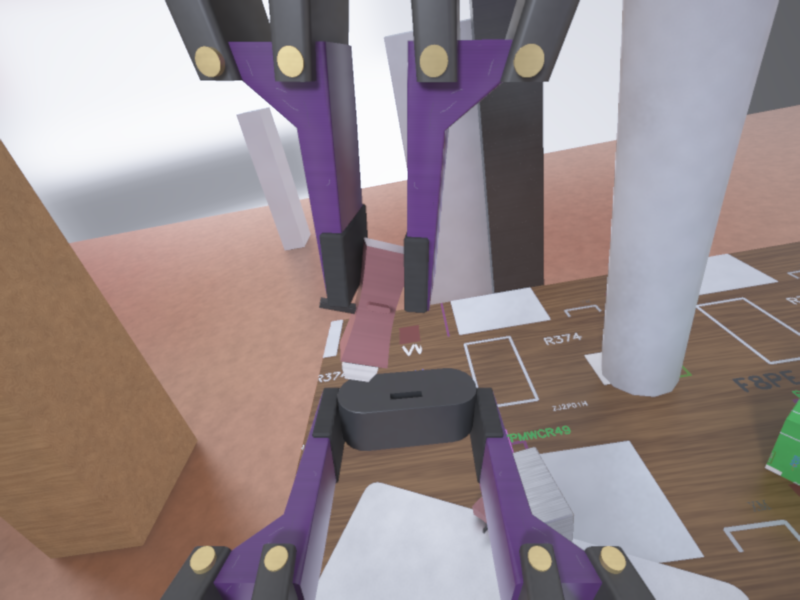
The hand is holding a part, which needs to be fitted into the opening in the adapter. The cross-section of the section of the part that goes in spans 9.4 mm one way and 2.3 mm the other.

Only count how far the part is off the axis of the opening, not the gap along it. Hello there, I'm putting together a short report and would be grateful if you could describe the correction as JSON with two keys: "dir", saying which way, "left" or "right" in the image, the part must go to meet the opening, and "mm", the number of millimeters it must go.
{"dir": "right", "mm": 13.8}

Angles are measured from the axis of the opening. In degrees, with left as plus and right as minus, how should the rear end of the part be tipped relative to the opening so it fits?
+16°

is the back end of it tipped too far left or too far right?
right

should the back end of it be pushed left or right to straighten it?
left

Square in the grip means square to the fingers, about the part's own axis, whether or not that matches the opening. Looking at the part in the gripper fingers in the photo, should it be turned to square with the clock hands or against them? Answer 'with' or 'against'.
with

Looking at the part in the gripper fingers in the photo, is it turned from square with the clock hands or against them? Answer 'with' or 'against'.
against

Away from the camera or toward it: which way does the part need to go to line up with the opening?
away

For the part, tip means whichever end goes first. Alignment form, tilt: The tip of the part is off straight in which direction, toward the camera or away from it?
The tip is off straight by 13° toward the camera.

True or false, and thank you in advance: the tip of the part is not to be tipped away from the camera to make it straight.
False

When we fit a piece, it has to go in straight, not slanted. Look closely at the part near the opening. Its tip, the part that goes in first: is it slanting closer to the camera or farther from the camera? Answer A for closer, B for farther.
A
